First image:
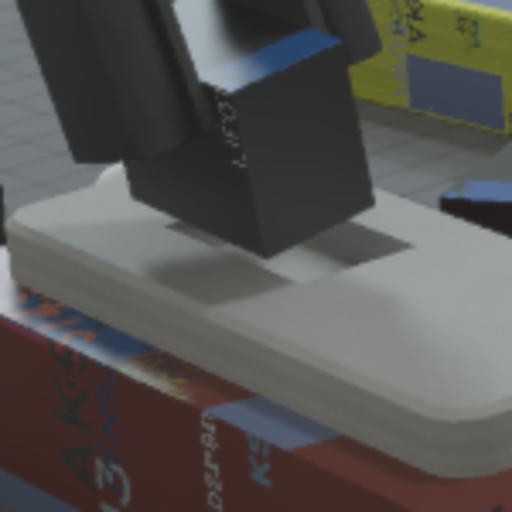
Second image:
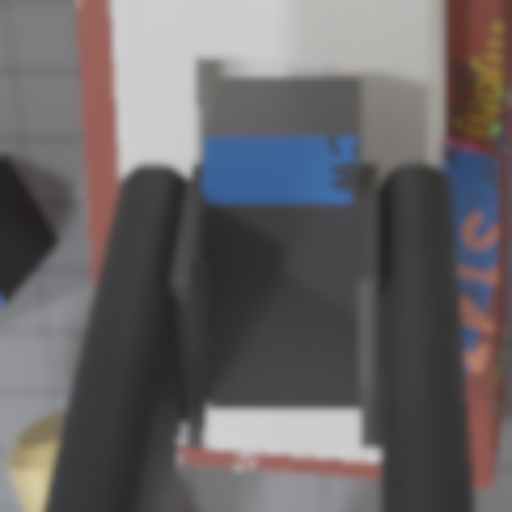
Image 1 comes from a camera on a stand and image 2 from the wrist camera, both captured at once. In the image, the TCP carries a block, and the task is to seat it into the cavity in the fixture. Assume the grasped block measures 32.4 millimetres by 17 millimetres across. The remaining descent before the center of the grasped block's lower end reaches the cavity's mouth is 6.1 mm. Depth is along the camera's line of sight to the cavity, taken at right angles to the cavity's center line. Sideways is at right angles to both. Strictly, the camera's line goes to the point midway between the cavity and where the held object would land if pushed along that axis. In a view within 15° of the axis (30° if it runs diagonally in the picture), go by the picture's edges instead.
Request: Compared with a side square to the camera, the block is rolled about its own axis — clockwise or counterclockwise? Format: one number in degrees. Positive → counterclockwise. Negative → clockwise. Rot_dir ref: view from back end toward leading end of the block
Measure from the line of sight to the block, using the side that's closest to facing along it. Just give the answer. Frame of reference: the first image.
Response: 28
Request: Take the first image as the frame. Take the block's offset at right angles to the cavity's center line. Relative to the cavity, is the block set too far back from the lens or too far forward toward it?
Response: Too far forward toward the lens, 2.8 mm.
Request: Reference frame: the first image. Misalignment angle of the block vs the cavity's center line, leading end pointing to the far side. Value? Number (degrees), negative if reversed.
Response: 6
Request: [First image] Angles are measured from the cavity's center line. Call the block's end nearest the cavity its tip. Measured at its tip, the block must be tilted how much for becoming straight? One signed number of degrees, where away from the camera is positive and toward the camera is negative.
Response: -6°
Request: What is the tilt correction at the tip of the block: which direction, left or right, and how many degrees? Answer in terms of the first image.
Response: Left, 7°
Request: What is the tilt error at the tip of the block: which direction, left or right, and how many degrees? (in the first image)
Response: Right, 7°
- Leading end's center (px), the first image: [252, 202]
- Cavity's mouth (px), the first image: [288, 236]
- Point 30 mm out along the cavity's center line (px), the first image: [271, 16]
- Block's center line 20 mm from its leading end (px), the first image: [221, 63]
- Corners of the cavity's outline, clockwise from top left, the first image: [163, 226], [276, 191], [417, 246], [301, 284]
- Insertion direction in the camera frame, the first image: [0.04, 0.98, 0.18]
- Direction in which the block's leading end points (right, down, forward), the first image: [0.14, 0.94, 0.30]
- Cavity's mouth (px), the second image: [265, 182]
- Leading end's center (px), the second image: [294, 201]
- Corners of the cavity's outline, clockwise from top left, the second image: [193, 55], [331, 62], [334, 304], [202, 295]
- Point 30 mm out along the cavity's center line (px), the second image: [205, 280]
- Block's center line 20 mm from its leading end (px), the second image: [285, 264]
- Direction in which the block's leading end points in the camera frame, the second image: [0.00, -0.25, 0.97]
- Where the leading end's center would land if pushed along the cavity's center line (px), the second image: [304, 183]
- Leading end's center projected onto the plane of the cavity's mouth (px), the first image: [255, 246]
